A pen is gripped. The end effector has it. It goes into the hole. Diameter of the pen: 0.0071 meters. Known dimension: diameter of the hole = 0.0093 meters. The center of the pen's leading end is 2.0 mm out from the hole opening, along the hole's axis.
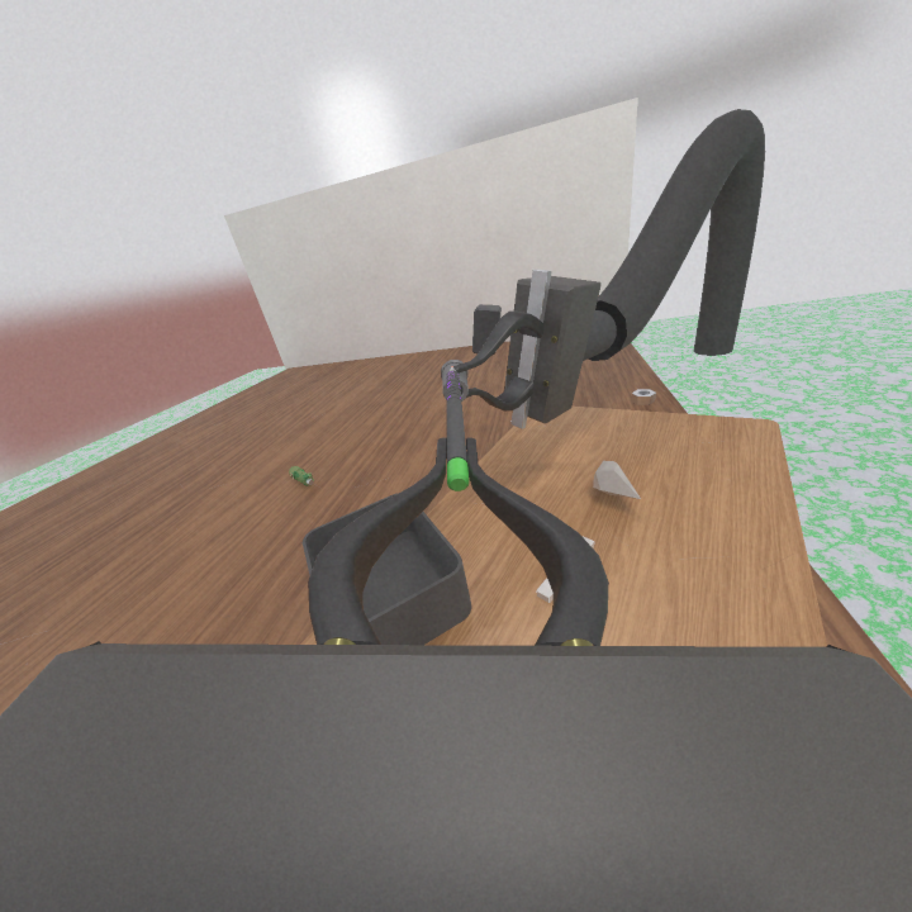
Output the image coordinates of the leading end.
(452, 366)
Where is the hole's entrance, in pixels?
(455, 391)
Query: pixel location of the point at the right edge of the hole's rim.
(463, 391)
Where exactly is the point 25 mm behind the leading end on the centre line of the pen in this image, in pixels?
(453, 382)
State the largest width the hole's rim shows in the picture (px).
15
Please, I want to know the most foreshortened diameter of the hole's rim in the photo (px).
14
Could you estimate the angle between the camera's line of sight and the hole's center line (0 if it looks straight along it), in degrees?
23
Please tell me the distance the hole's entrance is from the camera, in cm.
21.9 cm
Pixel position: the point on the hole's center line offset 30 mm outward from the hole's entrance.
(456, 413)
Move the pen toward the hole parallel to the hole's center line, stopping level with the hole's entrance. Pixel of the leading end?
(452, 365)
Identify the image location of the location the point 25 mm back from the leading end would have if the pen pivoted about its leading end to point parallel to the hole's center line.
(453, 382)
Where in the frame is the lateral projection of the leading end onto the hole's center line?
(455, 392)
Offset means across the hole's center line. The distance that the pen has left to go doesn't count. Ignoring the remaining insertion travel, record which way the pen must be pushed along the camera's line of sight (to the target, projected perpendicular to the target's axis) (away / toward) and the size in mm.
Away, 16 mm
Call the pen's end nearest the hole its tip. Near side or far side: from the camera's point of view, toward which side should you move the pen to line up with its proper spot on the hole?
Far side
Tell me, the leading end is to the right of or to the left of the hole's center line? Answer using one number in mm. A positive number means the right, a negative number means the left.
-1
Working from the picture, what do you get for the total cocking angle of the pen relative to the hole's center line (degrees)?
0
